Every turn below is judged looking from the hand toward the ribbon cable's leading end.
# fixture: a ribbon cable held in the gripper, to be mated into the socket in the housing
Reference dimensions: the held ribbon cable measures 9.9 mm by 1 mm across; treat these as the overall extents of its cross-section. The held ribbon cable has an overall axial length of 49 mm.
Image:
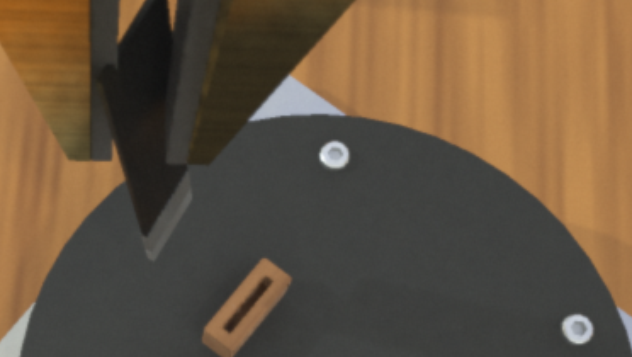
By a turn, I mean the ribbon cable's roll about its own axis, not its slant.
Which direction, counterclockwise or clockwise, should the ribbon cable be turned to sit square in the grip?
counterclockwise
